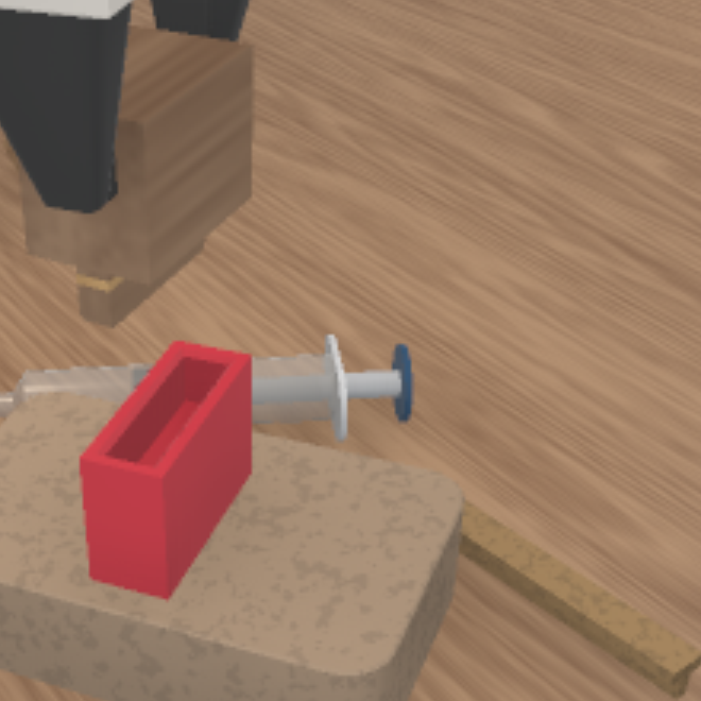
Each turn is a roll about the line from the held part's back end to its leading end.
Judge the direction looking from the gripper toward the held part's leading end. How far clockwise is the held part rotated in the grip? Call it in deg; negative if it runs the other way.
6
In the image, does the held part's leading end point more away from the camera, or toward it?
Away
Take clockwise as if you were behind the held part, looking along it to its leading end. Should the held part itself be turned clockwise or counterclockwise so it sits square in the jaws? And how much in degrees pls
Counterclockwise, 6°
